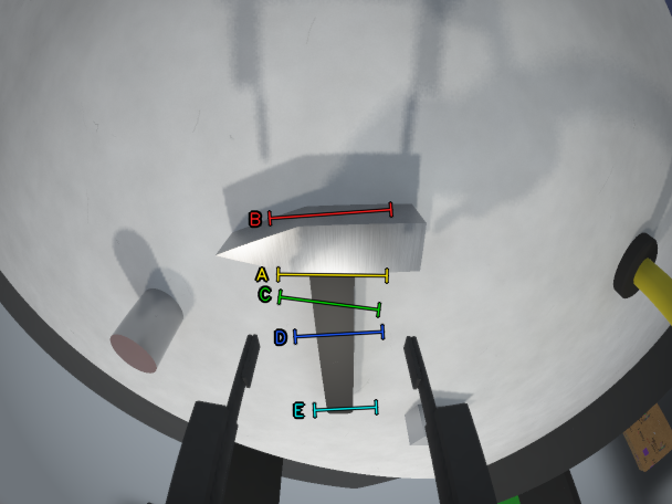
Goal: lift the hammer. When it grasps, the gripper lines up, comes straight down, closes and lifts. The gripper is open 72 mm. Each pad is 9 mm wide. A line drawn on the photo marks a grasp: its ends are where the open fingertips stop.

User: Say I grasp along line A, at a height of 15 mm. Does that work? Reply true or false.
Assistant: true
